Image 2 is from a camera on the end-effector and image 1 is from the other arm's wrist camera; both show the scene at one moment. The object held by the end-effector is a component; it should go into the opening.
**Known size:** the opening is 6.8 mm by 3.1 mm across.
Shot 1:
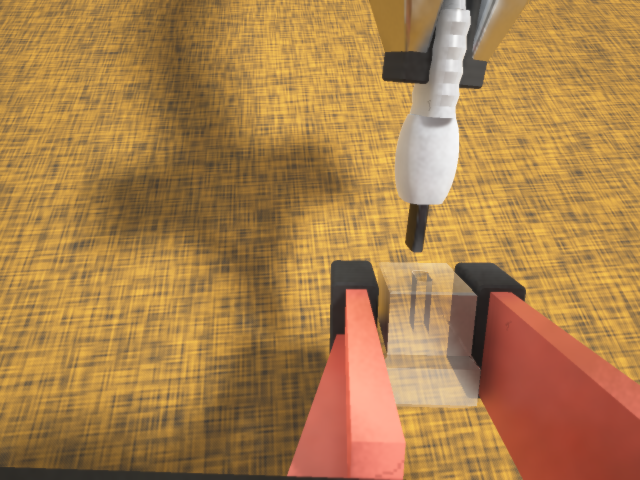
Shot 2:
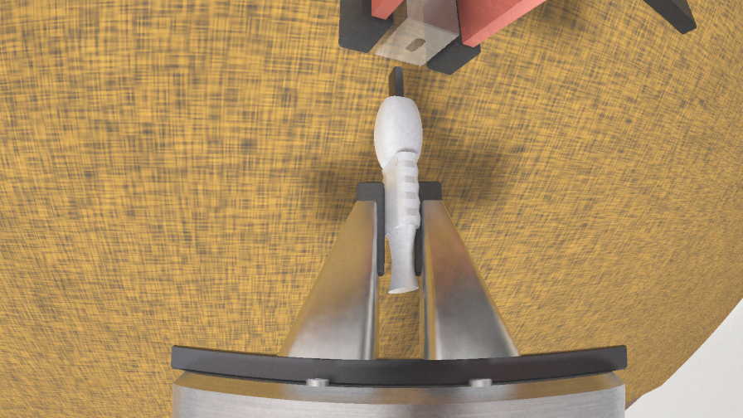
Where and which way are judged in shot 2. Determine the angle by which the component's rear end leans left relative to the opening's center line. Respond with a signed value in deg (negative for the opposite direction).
-1
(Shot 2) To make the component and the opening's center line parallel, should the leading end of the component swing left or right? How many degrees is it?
Right, 1 degree
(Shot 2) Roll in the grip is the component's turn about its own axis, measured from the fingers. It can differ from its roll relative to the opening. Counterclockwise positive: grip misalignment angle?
-21°
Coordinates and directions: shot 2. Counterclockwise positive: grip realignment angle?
+21°
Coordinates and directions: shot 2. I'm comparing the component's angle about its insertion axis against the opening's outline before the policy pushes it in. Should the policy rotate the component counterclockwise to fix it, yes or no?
No.
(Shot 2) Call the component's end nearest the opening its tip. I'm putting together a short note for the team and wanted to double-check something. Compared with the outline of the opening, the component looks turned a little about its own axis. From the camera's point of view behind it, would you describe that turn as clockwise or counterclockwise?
Counterclockwise
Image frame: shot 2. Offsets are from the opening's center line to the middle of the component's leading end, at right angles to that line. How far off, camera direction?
10 mm too far from the camera.
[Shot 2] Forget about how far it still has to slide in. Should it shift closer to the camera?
Yes
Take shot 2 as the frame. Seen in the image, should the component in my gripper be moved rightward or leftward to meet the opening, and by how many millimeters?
Rightward, 6 mm
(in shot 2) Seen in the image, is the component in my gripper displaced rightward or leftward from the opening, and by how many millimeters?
Leftward, 6 mm
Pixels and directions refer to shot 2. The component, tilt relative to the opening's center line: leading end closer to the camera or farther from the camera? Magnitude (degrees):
Farther, 7 degrees
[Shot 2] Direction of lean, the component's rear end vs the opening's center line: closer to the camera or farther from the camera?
Closer
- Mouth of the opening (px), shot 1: [422, 275]
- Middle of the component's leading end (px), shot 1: [413, 247]
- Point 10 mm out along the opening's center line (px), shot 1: [425, 227]
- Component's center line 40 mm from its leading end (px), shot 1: [439, 58]
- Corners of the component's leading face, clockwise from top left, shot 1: [403, 242], [414, 242], [423, 252], [412, 252]
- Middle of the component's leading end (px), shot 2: [395, 72]
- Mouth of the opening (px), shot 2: [415, 45]
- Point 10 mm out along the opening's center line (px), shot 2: [416, 76]
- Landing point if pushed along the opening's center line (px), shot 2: [395, 63]
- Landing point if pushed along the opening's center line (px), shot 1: [412, 260]
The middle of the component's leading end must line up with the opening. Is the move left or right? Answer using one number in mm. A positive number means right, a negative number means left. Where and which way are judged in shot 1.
+2
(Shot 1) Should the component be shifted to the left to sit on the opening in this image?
No
